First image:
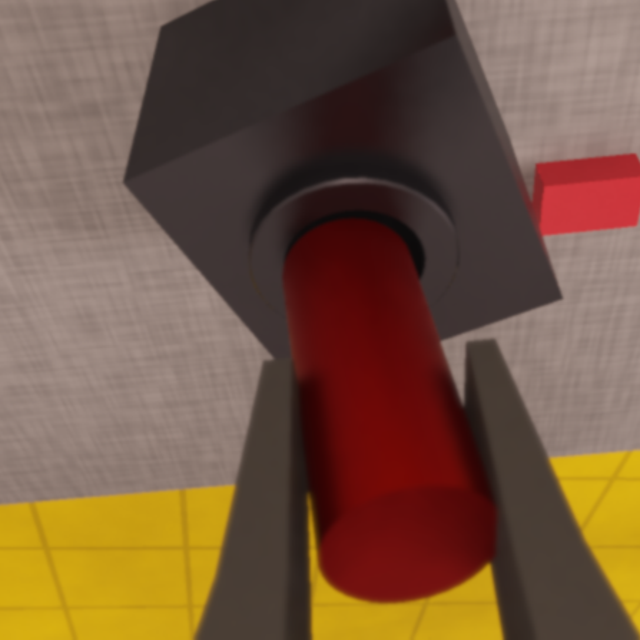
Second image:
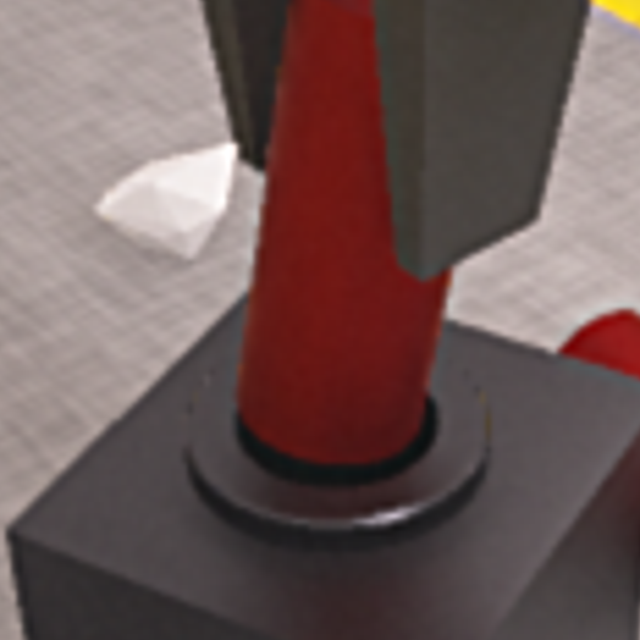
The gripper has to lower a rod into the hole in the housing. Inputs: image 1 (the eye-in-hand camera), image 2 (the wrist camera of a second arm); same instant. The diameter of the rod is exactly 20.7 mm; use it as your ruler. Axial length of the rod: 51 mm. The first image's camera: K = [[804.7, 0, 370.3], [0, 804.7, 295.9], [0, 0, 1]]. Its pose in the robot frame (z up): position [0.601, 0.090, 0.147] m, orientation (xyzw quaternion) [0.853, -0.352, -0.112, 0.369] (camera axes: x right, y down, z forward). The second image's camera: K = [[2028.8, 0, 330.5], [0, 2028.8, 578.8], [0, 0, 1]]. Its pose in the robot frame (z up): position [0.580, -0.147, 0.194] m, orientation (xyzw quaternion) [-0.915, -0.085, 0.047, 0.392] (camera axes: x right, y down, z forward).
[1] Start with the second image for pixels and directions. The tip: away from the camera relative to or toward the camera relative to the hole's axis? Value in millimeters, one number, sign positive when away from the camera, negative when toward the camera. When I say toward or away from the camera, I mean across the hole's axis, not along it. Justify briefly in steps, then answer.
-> The second image: tip at (328, 402), hole at (336, 421)
The first image: tip at (347, 274), hole at (355, 265)
Let g be the gap along the axis, d the offset away from the second image's camera, and s the offset to the right in the second image
s ≈ -0.9 mm
In the second image it looks 2.0 mm out along the axis: 0.78 g + 0.63 d = 2.0
In the first image it looks 1.3 mm out along the axis: 0.68 g - 0.44 d - 0.58 s = 1.3
Solving: g = 1.8 mm, d = 1.0 mm
Final answer: 1.0
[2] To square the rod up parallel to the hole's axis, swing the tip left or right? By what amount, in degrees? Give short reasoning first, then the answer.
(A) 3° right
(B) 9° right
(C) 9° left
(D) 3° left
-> Tip at (328, 402)
30 mm back along its center line: (370, 168)
If it were straight, that would be at (321, 166)
The difference has a component of 48.6 px right
At about 10.05 px/mm, that's 48.6 / 10.05 = 4.8 mm
Its tail end leans asin(4.8 / 30) = 9° that way, so its tip points left
Final answer: B
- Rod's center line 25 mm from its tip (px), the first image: (373, 382)
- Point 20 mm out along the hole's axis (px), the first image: (362, 361)
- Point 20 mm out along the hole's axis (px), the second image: (333, 270)
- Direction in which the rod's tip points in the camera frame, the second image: [-0.14, 0.72, 0.68]
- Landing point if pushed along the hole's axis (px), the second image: (328, 415)
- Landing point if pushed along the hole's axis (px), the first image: (347, 266)
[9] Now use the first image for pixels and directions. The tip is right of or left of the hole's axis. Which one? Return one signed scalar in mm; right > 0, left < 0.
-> -1.3
